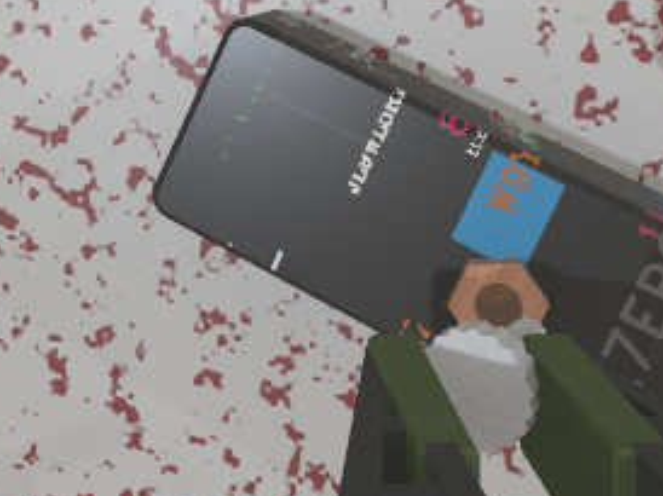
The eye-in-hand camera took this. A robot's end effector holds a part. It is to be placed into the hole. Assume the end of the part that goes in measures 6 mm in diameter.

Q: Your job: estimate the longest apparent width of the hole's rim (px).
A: 50 px
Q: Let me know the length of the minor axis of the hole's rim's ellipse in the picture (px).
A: 46 px
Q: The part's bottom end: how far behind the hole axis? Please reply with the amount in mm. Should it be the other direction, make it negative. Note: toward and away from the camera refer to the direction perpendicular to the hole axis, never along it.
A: +1
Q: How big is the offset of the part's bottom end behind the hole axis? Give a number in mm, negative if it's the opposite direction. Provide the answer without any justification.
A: +1
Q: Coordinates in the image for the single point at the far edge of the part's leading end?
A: [532, 361]
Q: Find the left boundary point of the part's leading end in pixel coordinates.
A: [508, 339]
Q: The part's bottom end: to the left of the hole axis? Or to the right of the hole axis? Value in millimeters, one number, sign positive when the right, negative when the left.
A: +3
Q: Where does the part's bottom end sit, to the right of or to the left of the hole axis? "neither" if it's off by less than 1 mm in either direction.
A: Right
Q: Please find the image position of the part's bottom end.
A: [528, 339]
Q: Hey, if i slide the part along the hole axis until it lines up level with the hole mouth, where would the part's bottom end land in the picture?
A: [523, 311]
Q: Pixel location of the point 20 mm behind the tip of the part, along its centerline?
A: [481, 382]
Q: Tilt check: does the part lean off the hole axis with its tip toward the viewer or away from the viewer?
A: Away
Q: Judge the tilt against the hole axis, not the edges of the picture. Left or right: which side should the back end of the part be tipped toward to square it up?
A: Right
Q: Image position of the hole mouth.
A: [498, 306]
